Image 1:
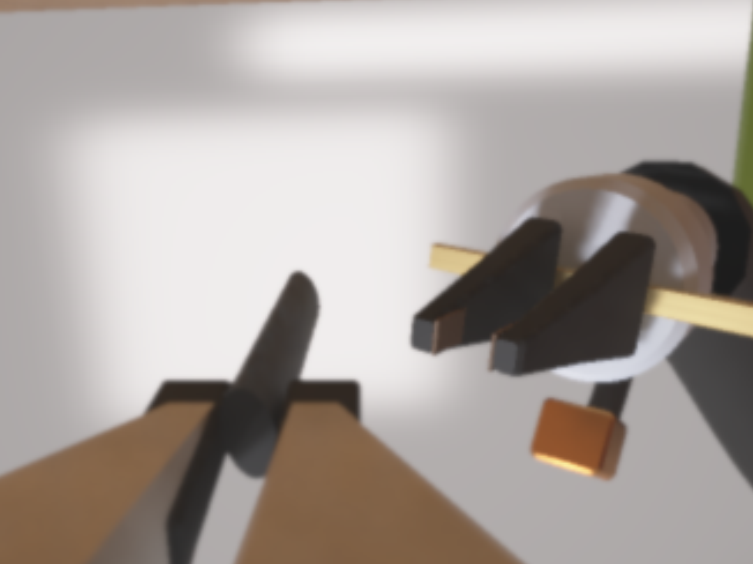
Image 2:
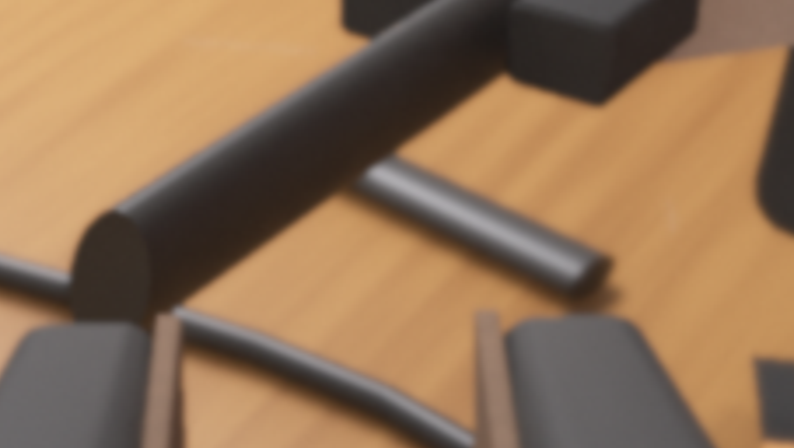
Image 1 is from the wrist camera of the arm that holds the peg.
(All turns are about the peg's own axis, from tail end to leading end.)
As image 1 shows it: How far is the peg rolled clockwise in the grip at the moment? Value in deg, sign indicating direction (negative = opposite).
-12
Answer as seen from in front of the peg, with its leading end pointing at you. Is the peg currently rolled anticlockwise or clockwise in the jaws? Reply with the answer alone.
Clockwise
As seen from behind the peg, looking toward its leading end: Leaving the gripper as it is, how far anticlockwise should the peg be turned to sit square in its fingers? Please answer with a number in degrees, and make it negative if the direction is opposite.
-12
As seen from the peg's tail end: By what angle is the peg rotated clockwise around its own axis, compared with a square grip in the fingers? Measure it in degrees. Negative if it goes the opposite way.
-12
